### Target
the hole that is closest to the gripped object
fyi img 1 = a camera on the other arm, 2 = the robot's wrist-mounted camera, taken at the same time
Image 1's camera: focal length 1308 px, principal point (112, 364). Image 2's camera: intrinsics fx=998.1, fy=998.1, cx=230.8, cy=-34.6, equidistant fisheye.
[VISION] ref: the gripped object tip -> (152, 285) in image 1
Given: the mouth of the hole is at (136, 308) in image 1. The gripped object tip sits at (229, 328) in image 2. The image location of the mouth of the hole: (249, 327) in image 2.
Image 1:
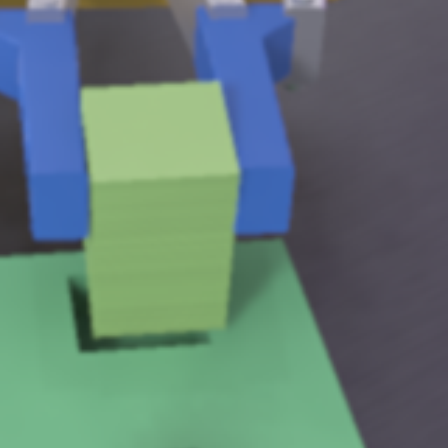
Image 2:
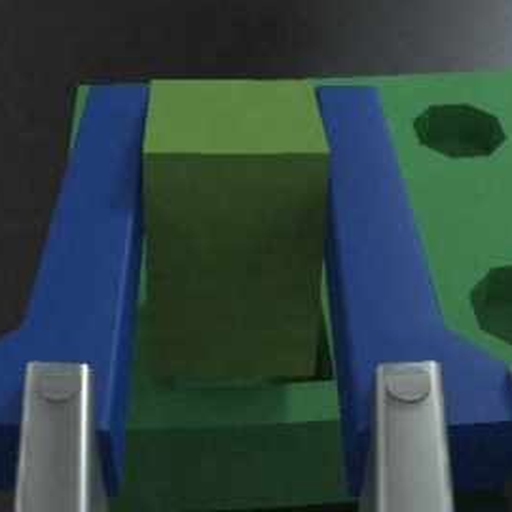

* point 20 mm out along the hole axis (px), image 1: (138, 215)
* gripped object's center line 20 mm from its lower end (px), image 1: (155, 204)
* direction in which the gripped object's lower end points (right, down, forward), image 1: [0.00, 0.65, 0.76]
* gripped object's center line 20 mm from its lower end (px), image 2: (231, 216)
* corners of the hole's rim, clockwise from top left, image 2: (172, 278), (316, 271), (335, 380), (174, 388)
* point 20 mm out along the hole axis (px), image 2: (251, 233)
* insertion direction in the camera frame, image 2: [0.00, 0.89, 0.45]
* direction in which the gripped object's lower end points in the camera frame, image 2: [-0.02, 0.96, 0.28]
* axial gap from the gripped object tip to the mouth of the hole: 3.0 mm
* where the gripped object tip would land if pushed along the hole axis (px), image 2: (229, 341)
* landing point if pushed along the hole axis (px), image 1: (152, 298)
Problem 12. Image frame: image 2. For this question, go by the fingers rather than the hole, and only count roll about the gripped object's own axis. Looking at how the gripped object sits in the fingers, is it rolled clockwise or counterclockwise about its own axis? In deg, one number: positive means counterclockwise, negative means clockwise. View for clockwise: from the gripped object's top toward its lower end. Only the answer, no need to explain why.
+2
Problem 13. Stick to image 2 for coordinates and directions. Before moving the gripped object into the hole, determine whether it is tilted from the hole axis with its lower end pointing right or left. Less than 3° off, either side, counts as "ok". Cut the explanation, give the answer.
ok
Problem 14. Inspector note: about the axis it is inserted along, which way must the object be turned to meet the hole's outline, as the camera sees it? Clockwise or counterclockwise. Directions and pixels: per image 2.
counterclockwise
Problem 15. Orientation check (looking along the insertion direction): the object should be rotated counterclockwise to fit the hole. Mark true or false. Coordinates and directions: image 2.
True
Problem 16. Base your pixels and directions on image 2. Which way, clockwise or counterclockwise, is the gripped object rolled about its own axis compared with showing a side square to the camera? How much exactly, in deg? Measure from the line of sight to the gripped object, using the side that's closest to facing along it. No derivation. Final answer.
2° counterclockwise
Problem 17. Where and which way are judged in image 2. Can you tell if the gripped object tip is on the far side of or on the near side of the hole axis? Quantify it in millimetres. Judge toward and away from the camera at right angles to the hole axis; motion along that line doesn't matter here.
3.0 mm to the near side
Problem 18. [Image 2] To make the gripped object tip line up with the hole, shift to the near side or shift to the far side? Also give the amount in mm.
3.0 mm to the far side
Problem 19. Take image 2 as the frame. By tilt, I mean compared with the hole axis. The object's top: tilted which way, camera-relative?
Away from the camera.
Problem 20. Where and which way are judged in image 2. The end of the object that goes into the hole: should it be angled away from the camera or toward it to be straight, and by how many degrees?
Away from the camera, 10°
